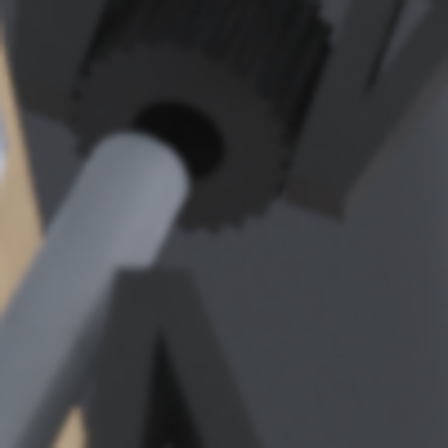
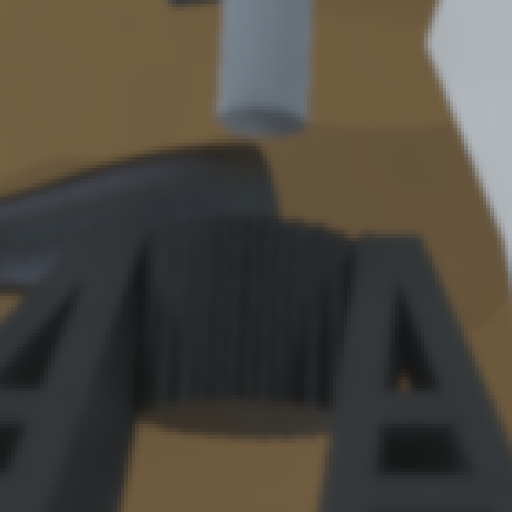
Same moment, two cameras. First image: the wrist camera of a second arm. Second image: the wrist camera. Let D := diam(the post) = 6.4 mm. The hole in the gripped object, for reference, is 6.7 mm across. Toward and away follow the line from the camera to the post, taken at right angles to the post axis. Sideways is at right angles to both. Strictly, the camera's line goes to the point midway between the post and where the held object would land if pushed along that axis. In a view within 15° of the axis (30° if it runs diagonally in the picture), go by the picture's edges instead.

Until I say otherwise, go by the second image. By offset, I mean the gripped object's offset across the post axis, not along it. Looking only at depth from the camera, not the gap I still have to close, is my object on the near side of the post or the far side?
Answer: It's on the far side.
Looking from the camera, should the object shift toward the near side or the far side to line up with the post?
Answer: Near side
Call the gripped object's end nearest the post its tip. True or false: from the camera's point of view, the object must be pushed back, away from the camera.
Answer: False
